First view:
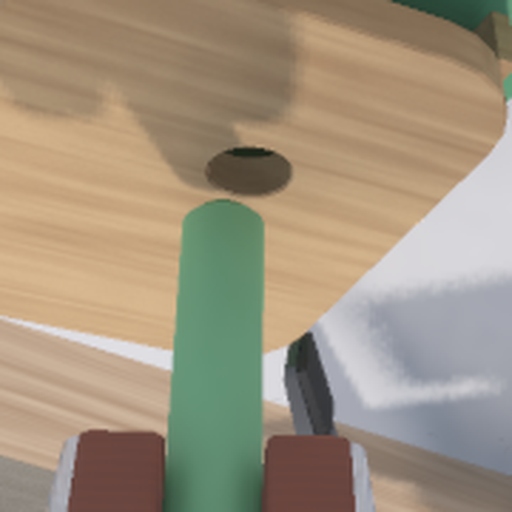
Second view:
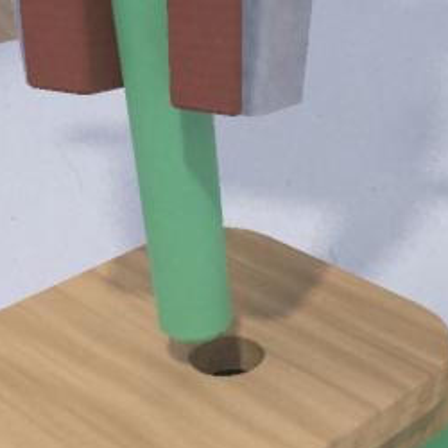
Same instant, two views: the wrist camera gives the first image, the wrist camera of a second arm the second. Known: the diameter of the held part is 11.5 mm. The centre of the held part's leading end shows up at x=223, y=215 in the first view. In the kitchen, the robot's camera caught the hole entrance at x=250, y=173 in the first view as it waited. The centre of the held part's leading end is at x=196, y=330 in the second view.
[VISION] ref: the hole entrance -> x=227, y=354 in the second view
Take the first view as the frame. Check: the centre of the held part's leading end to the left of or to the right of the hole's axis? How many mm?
left, 3.5 mm
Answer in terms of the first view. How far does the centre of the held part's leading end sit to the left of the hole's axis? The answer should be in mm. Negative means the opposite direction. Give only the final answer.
3.5
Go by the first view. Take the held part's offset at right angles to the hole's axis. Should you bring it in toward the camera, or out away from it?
In toward the camera
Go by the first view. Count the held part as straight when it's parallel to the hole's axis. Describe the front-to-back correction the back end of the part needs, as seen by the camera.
Leaning away from the camera
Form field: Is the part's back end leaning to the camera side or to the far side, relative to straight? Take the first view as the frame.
The back end leans 2.1° to the camera side.
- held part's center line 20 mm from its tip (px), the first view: x=218, y=346
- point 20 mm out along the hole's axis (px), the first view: x=246, y=301
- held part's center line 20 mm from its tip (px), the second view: x=181, y=207
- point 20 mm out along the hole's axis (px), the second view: x=213, y=239
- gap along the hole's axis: 5.4 mm
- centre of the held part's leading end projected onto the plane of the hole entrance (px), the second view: x=200, y=359
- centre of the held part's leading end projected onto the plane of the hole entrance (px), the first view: x=225, y=183
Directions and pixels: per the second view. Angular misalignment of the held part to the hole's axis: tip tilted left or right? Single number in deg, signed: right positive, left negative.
-1.2
